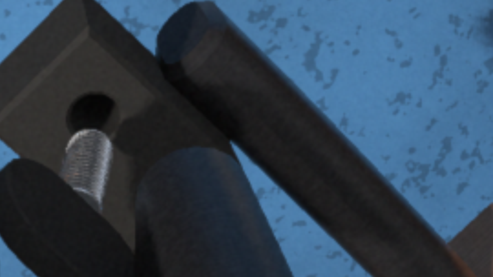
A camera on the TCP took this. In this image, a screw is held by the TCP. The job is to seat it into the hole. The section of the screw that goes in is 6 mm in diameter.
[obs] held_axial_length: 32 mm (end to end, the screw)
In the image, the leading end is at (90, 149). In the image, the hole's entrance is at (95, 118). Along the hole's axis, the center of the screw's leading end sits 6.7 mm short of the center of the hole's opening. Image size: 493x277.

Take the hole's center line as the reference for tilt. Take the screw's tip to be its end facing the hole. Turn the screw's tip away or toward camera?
toward
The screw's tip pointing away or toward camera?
away
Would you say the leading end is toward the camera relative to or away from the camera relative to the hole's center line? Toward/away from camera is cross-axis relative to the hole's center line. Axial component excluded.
away
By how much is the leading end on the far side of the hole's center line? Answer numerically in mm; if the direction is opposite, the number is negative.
1.3
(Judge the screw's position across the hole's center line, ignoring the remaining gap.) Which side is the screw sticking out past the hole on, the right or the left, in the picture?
left
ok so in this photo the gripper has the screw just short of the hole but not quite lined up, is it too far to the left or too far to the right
too far to the left
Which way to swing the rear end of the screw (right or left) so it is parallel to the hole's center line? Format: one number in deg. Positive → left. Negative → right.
-9
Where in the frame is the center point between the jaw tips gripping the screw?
(65, 233)
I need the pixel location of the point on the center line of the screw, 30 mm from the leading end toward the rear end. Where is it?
(61, 265)
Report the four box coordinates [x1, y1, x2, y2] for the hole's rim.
[70, 95, 120, 141]
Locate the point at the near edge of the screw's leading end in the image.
(87, 128)
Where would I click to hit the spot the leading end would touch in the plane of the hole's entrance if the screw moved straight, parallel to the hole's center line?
(87, 129)
